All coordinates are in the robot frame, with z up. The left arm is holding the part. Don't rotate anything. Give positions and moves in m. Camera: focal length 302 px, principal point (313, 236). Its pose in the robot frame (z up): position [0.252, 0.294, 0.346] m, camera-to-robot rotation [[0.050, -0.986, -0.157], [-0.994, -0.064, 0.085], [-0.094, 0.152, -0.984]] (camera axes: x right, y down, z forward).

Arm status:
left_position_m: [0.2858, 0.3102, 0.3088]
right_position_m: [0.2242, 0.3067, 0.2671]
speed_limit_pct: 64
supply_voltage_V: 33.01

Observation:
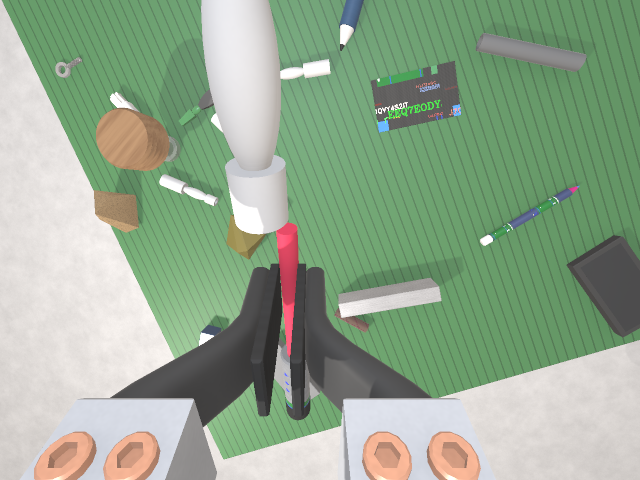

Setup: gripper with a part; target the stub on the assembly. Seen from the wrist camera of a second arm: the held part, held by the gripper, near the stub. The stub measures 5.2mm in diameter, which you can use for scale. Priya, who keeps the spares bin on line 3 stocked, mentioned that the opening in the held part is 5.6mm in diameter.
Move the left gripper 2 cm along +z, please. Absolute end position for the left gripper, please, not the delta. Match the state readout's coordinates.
[0.2858, 0.3102, 0.3288]
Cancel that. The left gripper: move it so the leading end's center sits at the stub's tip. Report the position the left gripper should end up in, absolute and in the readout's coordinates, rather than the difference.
[0.2824, 0.3074, 0.2960]
